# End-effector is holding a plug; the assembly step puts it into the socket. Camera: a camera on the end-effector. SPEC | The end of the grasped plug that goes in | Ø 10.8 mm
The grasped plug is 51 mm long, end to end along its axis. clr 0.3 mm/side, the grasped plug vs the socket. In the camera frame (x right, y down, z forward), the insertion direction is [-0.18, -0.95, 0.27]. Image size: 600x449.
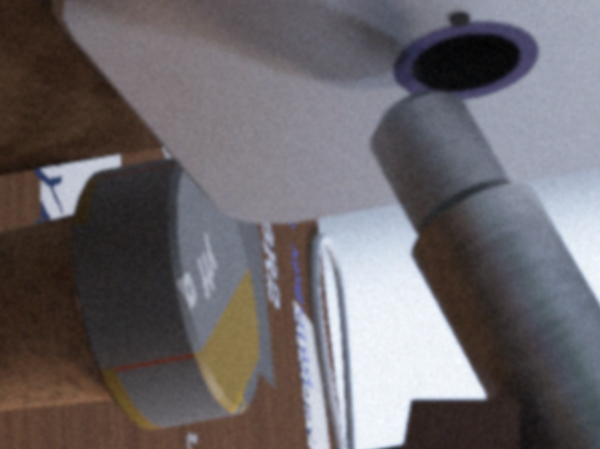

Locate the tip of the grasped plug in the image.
(411, 114)

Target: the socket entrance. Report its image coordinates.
(466, 63)

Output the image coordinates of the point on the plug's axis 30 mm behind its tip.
(551, 364)

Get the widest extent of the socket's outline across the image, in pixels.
110 px

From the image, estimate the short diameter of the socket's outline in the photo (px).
57 px

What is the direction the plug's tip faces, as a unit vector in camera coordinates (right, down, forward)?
[-0.47, -0.84, 0.28]

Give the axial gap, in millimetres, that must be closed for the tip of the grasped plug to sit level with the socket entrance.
4.4 mm

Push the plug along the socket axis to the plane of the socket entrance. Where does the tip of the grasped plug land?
(404, 76)

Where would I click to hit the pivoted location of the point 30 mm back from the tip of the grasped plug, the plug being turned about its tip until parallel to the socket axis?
(458, 398)

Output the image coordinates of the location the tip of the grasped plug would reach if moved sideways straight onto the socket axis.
(473, 101)

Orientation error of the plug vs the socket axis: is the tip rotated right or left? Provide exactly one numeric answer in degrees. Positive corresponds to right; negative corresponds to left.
-18

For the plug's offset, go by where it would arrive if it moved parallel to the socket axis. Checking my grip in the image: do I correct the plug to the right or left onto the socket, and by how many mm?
Right, 6.5 mm

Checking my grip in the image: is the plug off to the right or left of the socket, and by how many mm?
Left, 6.5 mm

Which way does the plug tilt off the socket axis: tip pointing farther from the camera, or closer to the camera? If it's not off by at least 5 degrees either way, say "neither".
neither

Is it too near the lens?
No

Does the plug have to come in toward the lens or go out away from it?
in
